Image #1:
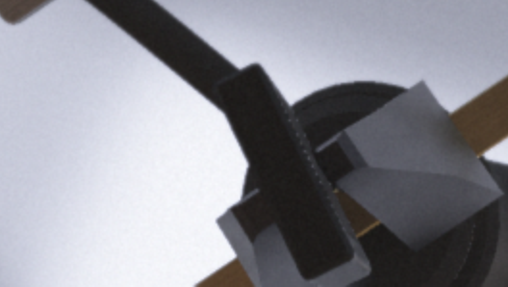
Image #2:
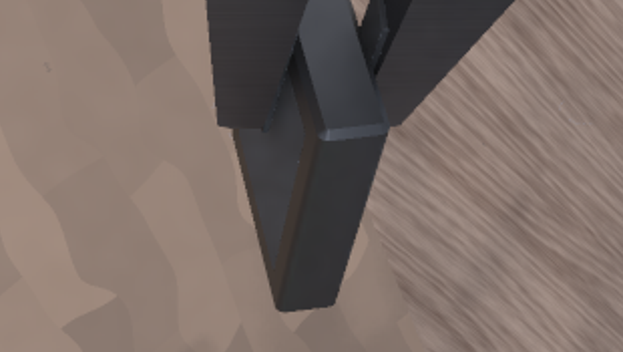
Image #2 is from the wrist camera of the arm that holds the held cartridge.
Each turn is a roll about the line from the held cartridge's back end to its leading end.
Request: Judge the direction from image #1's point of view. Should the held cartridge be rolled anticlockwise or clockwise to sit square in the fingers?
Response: Anticlockwise
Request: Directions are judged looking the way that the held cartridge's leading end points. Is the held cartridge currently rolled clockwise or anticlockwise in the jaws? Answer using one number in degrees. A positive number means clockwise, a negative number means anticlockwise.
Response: -6.8
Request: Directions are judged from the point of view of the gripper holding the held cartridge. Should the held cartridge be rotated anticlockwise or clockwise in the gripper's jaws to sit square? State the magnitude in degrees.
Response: Clockwise, 6.8°
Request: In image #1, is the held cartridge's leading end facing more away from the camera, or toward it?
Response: Toward
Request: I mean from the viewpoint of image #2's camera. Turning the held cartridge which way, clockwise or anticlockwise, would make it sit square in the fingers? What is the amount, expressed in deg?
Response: Clockwise, 6.8°
